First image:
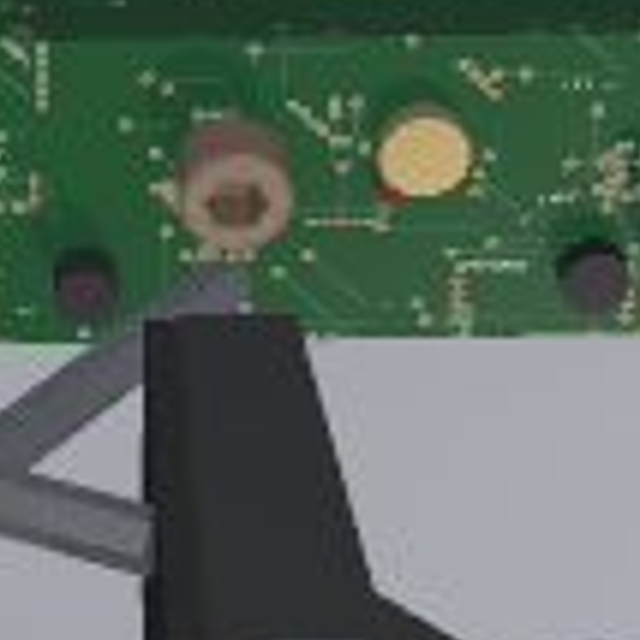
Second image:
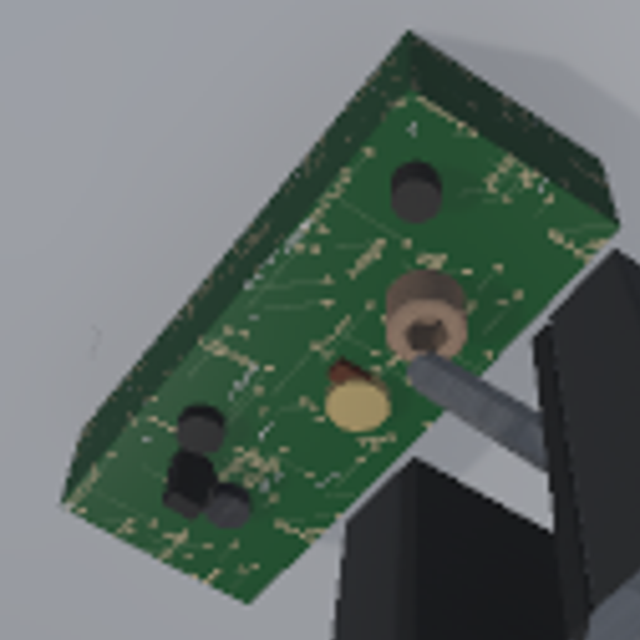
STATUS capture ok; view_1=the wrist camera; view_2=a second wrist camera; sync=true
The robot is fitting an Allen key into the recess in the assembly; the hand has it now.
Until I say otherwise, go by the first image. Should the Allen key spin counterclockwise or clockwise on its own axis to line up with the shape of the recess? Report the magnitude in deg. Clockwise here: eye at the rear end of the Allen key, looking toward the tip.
Can't tell exactly from this view: somewhere between 9 deg clockwise and 20 deg counterclockwise. A closer look or another angle would help.
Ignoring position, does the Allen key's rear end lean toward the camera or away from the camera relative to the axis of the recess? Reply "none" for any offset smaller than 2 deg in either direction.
toward
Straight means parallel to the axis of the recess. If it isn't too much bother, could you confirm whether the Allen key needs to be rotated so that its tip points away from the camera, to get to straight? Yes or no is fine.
No
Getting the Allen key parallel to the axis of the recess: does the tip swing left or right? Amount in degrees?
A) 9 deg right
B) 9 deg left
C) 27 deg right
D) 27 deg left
D
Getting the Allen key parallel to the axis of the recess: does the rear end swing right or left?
right
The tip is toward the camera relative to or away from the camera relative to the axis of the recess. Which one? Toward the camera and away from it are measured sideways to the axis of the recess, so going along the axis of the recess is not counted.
away
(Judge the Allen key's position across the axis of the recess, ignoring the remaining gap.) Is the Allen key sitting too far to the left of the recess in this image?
Yes
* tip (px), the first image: x=227, y=281
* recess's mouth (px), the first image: x=236, y=204
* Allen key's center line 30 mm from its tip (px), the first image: x=32, y=427
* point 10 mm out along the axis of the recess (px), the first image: x=246, y=275
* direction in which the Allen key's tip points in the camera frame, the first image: [0.47, -0.28, 0.84]
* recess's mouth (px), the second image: x=426, y=334
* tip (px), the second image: x=424, y=369
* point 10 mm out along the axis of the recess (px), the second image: x=428, y=393
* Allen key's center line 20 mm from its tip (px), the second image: x=530, y=435
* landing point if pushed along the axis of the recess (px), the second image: x=422, y=320
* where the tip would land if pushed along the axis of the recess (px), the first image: x=219, y=221
